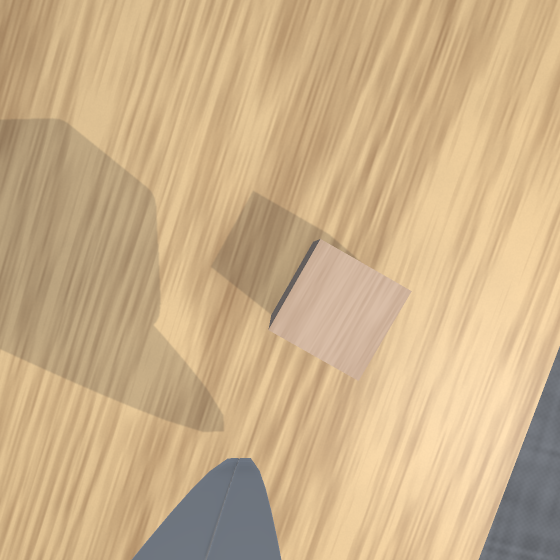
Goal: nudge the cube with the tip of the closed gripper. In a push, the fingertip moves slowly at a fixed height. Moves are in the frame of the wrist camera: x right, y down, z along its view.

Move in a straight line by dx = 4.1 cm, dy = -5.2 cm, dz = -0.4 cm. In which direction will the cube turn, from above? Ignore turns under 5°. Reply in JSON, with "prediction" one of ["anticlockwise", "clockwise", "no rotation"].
{"prediction": "anticlockwise"}

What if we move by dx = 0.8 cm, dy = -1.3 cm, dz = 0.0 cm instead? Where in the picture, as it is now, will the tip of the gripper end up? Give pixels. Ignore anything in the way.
(262, 430)

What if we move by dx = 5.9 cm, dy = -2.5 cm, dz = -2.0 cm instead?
(417, 414)
